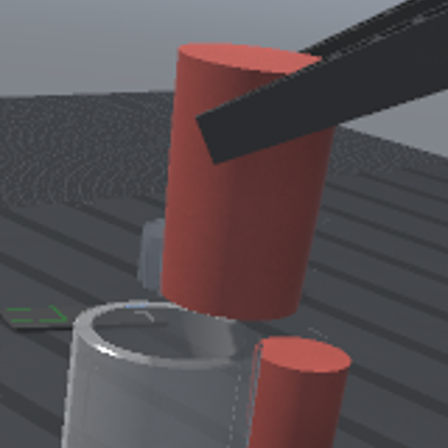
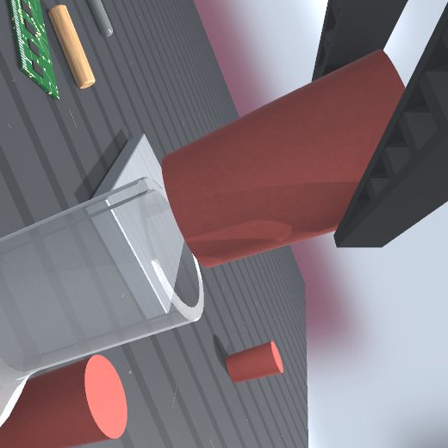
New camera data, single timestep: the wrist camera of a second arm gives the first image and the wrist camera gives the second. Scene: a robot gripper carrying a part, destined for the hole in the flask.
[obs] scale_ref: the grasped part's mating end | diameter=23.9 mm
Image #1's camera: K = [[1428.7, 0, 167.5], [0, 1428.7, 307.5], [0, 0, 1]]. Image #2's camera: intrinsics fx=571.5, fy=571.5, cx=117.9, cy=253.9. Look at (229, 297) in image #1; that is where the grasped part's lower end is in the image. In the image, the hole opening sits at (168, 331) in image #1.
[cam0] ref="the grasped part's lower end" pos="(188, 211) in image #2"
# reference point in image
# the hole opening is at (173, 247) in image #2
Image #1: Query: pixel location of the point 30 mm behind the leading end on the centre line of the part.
(255, 108)
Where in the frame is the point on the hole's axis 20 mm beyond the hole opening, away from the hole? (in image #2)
(271, 210)
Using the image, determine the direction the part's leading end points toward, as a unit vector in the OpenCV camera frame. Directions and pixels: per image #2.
[-0.87, 0.33, 0.36]
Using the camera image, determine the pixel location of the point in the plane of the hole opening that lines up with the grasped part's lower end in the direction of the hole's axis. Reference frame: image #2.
(154, 224)
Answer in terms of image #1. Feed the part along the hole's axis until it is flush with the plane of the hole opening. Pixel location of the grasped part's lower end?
(223, 338)
